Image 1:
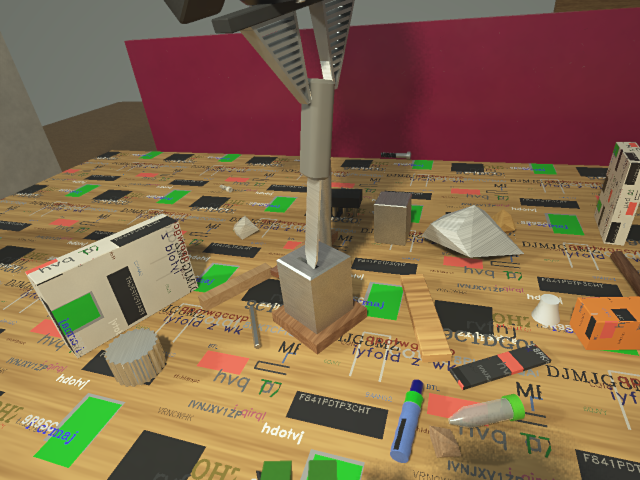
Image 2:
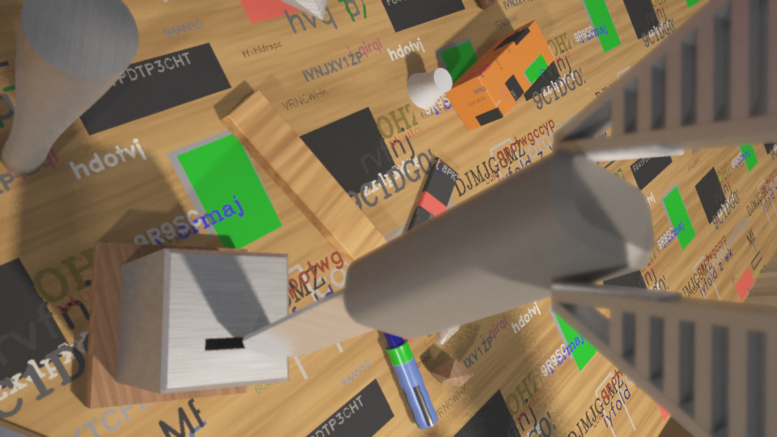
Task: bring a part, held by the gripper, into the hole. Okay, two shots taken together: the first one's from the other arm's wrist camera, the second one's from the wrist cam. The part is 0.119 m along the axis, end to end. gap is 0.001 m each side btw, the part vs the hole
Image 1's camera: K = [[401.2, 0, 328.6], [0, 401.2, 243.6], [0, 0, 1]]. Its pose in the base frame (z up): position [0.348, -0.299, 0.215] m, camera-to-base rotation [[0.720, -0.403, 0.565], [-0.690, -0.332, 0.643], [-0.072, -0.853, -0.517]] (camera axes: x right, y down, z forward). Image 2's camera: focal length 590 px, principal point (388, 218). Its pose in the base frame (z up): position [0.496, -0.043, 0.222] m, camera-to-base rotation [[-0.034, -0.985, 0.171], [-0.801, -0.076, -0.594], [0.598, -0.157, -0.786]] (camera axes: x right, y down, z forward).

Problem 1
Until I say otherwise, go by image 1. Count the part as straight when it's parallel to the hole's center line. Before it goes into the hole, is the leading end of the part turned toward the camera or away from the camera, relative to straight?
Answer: toward
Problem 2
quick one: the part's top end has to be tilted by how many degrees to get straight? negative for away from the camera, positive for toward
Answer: +7°
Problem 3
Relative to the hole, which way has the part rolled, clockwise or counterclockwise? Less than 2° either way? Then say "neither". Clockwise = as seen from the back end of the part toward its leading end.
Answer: Clockwise
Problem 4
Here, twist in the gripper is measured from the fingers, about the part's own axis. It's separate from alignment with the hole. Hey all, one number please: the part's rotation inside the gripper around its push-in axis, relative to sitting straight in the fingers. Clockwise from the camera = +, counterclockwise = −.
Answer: 20°
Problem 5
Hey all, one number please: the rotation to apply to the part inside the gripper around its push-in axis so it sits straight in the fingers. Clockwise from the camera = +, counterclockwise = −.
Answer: -20°
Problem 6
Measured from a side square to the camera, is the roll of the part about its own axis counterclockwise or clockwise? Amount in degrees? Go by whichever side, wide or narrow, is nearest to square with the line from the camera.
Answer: 26° counterclockwise
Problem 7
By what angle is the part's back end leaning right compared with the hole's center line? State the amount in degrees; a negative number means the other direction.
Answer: 8
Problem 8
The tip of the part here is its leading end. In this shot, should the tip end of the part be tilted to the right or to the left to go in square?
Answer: It should be tilted to the right.
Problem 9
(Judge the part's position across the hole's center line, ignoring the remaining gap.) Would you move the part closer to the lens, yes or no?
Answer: No
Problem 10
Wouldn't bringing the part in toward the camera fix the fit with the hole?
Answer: No
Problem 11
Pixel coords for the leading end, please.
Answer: (310, 266)
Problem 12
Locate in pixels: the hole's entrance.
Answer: (307, 262)
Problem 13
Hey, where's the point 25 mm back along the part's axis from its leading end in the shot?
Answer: (312, 232)
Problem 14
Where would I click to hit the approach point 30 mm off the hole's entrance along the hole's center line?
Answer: (303, 224)
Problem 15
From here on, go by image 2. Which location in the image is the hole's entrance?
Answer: (239, 343)
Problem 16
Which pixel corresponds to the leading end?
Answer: (261, 351)
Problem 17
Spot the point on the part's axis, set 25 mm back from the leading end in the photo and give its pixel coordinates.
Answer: (301, 335)
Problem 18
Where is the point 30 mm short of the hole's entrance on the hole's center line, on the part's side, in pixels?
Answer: (288, 344)
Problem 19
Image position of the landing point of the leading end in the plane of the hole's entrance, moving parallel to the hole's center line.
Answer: (260, 351)
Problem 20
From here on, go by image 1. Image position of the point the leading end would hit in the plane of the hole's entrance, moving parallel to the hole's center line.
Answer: (310, 267)
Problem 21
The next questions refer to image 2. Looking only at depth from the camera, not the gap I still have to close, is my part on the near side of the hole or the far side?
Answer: It's on the far side.
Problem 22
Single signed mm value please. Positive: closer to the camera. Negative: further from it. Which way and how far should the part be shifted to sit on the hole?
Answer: 6.6
